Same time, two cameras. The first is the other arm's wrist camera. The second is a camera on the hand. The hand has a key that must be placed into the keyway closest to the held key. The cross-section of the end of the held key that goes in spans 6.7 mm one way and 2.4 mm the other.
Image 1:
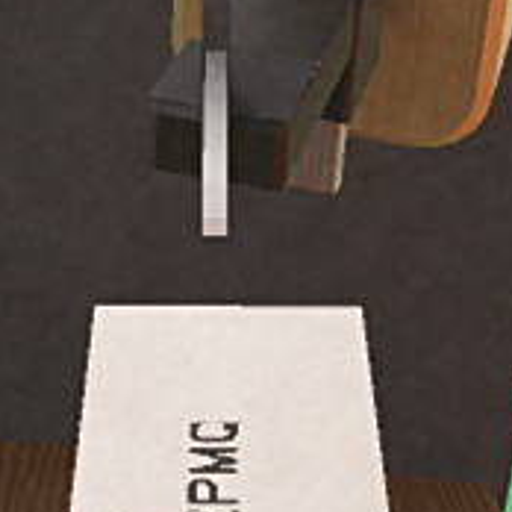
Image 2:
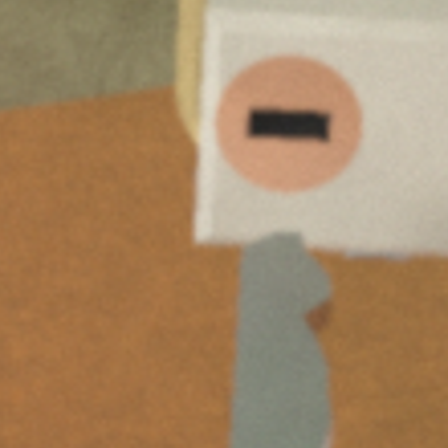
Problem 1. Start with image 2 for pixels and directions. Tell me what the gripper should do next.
It's lined up and straight, so slide it straight in.
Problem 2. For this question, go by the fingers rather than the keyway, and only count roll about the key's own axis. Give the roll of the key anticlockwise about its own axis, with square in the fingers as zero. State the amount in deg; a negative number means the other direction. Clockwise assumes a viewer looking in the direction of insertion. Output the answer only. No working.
-3
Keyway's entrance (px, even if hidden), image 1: [212, 370]
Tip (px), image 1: [215, 226]
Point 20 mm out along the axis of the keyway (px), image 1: [213, 245]
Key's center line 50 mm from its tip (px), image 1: [216, 17]
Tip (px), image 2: [287, 246]
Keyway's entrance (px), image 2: [288, 124]
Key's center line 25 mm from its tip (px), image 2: [284, 420]
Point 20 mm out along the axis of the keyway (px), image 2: [287, 225]
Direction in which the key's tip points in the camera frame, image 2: [-0.01, -0.31, 0.95]
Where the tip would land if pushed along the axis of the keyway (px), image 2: [288, 126]
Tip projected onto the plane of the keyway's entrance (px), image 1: [213, 370]
